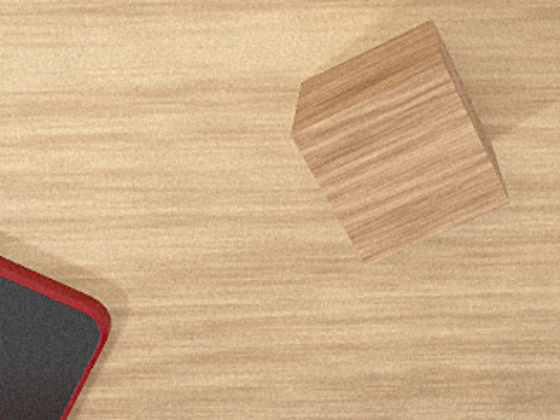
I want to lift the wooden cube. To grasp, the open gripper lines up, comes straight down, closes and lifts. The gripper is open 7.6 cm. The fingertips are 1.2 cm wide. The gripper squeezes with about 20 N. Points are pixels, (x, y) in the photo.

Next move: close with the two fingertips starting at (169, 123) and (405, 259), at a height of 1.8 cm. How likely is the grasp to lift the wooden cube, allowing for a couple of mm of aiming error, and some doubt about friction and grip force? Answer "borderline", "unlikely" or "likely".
unlikely
